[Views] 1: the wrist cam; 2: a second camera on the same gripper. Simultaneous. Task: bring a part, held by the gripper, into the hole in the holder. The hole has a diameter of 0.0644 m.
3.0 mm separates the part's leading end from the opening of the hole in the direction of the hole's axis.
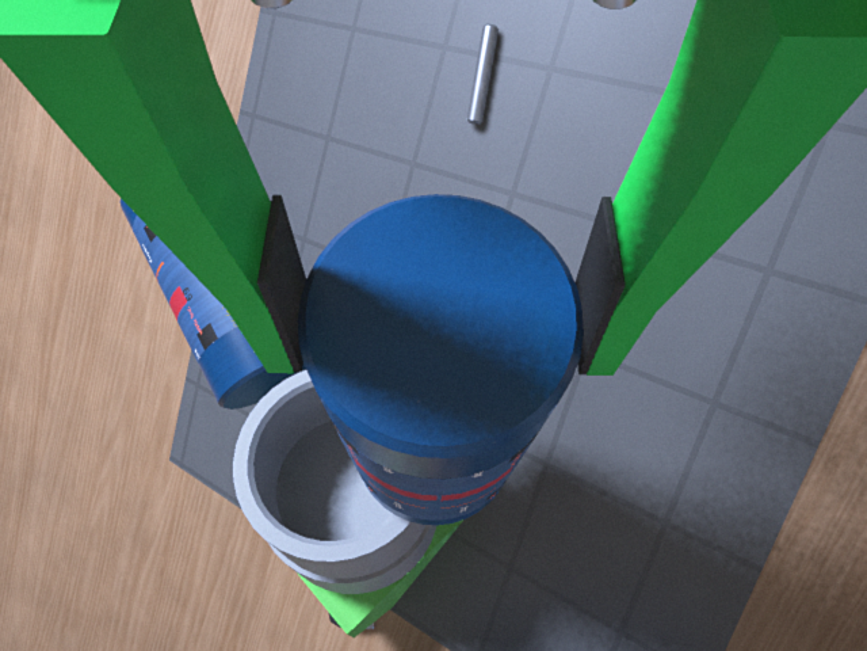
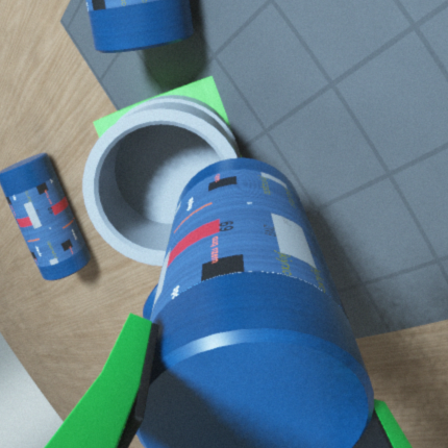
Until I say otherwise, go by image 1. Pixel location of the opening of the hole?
(334, 455)

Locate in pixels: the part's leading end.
(434, 444)

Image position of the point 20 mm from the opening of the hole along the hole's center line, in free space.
(327, 439)

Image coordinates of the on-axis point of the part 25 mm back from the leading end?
(434, 429)

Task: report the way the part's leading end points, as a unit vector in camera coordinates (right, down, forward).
[-0.01, 0.38, 0.92]

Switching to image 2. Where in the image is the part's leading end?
(239, 217)

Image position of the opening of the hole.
(162, 190)

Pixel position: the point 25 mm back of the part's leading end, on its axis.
(240, 240)

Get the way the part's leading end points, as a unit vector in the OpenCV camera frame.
[0.04, -0.37, 0.93]

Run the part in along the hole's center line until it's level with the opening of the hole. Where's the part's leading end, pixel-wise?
(238, 215)

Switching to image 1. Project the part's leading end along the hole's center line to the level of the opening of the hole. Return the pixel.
(434, 447)

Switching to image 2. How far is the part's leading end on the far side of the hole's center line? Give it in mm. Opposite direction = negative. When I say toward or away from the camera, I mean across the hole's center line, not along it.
11

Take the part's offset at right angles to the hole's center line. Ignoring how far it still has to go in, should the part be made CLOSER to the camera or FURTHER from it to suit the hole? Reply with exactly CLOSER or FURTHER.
CLOSER

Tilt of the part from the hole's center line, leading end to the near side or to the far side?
near side

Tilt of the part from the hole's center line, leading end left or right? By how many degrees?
1.4° right

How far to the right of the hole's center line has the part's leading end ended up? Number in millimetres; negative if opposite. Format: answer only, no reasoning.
38
